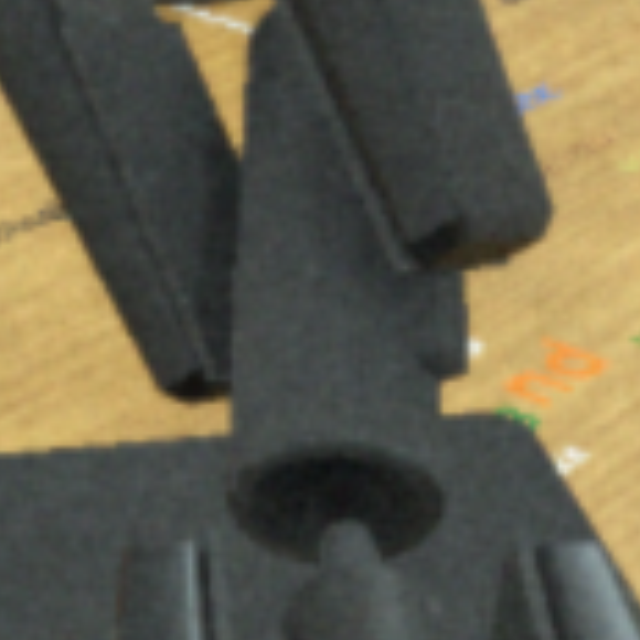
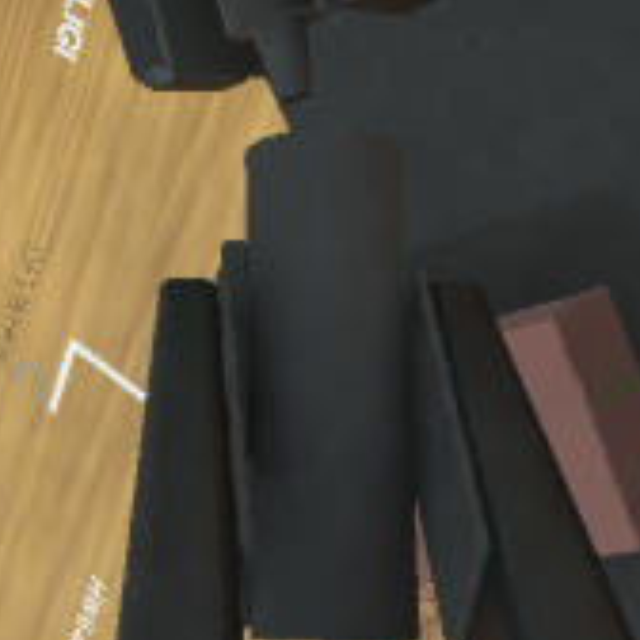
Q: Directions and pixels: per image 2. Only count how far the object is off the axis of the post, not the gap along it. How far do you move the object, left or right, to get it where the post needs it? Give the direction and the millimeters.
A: 1 mm left
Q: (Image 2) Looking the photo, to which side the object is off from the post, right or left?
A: Right
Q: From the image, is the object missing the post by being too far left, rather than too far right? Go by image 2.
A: No
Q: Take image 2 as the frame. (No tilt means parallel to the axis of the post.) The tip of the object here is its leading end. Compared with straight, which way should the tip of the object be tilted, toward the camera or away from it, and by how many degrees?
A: Toward the camera, 8°
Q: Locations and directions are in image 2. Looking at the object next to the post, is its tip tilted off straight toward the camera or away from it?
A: Its tip is tilted off away from the camera.
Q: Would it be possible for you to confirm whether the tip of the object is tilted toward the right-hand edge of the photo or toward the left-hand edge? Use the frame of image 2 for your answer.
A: It is tilted toward the right-hand edge.
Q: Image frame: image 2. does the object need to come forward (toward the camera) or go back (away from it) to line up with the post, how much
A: forward, 2 mm
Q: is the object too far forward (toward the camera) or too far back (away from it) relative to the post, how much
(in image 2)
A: too far back, 2 mm
